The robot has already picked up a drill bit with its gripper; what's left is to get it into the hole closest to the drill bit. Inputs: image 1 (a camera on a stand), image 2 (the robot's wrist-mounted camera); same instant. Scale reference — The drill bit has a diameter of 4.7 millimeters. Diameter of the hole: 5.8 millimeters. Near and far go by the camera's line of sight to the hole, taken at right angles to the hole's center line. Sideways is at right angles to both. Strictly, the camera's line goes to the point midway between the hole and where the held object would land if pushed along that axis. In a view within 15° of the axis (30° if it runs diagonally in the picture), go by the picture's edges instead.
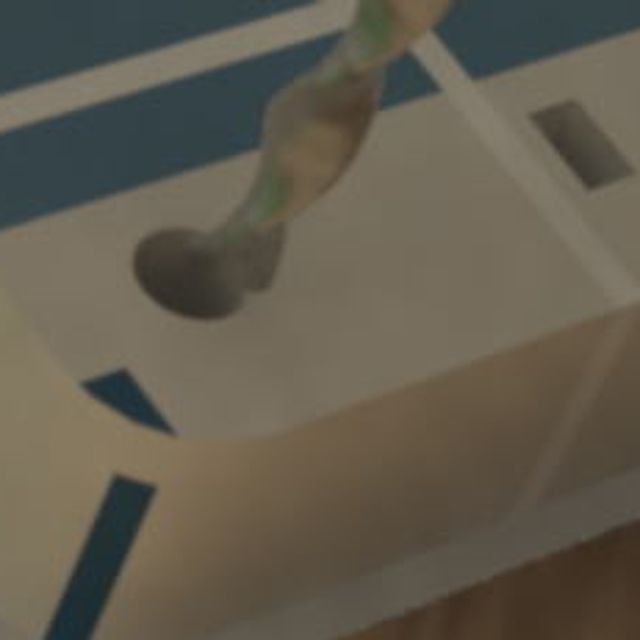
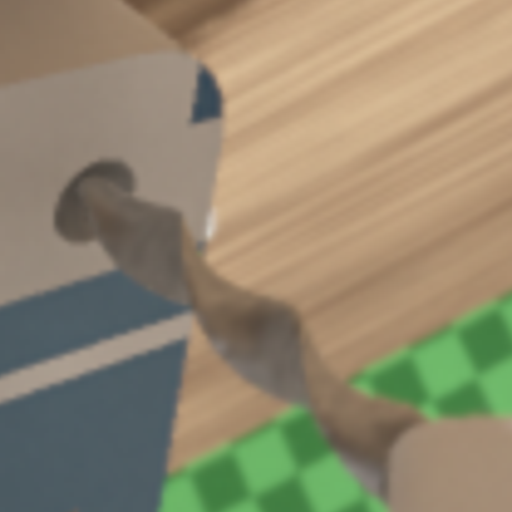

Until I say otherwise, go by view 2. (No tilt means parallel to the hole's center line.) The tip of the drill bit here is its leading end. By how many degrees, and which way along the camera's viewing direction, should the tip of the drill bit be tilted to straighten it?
6° toward the camera
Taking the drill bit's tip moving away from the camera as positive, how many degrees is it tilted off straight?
6°
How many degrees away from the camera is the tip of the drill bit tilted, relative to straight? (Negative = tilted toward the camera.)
6°
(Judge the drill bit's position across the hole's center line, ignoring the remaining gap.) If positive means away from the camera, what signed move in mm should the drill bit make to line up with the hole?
+1.4 mm
